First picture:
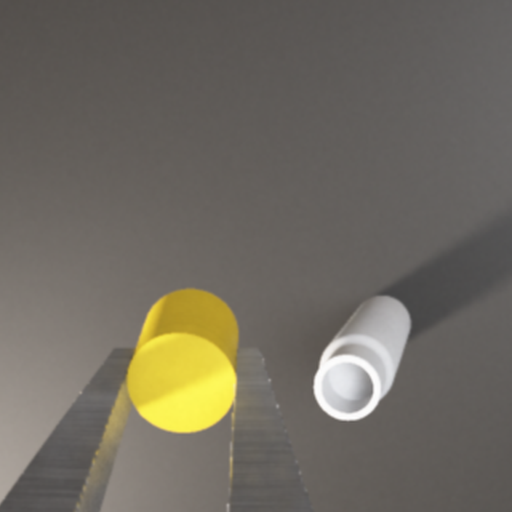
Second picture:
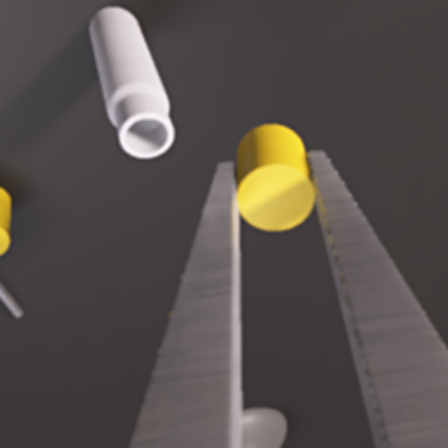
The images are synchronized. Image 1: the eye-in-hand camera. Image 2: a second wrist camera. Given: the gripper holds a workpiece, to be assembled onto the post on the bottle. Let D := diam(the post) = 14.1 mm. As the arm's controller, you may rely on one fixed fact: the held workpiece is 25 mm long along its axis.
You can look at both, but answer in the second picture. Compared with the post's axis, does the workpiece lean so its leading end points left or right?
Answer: Right
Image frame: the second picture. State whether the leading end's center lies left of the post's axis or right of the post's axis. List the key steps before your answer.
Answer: Leading end at (270, 155), post at (147, 136)
Gap along the axis ≈ 7.9 mm
Pushed straight on, it lands at (262, 140)
Its miss has a component of 102.3 px right
Scale that way ≈ 3.51 px/mm
Offset = 102.3 / 3.51 = 29.1 mm
=> Right
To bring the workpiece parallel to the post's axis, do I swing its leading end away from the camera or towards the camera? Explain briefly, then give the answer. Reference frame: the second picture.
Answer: If it were straight, the workpiece would be seen about 39° from end-on
It's seen about 27° from end-on
Its rear end leans 39 - 27 = 12° towards the camera, so its leading end points away from the camera
=> Towards
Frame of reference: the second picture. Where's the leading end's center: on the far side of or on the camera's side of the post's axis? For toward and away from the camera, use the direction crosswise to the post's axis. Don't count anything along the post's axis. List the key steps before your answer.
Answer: The second picture: leading end at (270, 155), post at (147, 136)
The first picture: leading end at (191, 333), post at (347, 388)
Let g be the gap along the axis, d the offset away from the second picture's camera, and s the offset to the right in the second picture
s ≈ 29.2 mm
In the second picture it looks 14.1 mm out along the axis: 0.54 g + 0.83 d - 0.15 s = 14.1
In the first picture it looks 5.6 mm out along the axis: 0.29 g - 0.77 d + 0.56 s = 5.6
Solving: g = 8.1 mm, d = 17.0 mm
=> Far side
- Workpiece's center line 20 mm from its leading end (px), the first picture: (183, 373)
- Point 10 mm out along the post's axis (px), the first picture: (340, 401)
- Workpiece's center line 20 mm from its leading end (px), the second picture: (275, 189)
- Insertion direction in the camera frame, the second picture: [-0.38, -0.59, 0.71]
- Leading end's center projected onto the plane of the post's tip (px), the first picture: (203, 326)
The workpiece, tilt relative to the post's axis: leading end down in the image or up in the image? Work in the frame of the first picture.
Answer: Up
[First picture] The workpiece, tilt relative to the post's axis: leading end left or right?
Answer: Left
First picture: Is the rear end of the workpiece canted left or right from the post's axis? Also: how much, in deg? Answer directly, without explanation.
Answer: Right, 14°
